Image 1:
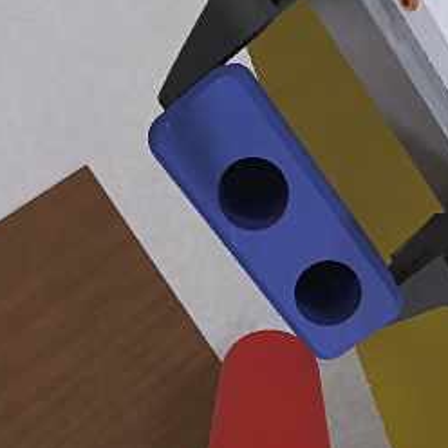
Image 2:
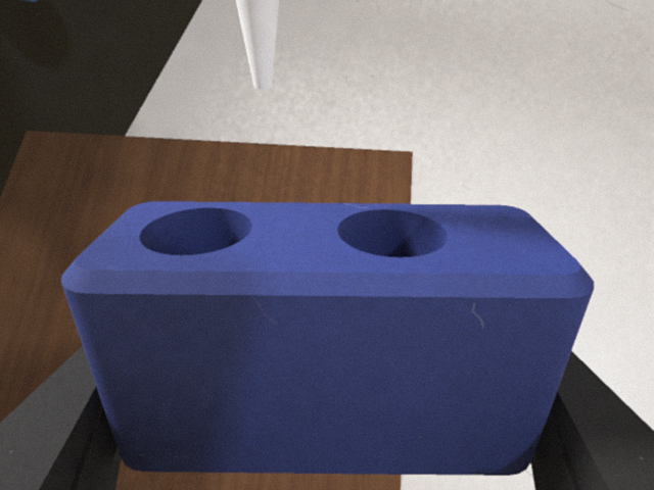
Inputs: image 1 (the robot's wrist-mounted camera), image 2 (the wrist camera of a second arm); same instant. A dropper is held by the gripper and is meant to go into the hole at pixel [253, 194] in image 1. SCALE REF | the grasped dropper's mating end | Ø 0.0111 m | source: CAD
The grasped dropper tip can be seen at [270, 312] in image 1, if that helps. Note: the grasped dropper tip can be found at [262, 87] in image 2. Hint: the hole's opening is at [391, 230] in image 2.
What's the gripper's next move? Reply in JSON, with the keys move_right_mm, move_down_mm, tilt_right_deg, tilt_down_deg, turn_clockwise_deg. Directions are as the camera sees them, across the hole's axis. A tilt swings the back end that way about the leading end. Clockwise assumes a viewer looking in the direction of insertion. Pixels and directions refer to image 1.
{"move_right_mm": -3.5, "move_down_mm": -18.9, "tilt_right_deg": 0, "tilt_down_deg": 0, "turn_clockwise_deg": 0}
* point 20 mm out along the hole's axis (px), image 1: [250, 214]
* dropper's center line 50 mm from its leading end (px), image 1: [269, 432]
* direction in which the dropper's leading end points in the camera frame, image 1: [0.01, -0.44, 0.90]
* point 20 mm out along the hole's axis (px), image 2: [406, 66]
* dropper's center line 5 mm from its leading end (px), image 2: [260, 45]
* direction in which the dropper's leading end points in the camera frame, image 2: [-0.01, 0.88, 0.47]
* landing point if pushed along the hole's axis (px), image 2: [269, 204]
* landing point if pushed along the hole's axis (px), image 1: [270, 287]
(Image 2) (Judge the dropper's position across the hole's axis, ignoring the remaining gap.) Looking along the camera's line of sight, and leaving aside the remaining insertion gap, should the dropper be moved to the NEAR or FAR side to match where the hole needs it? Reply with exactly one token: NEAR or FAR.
NEAR
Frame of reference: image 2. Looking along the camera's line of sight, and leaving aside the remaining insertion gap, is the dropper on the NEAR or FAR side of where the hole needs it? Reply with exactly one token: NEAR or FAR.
FAR
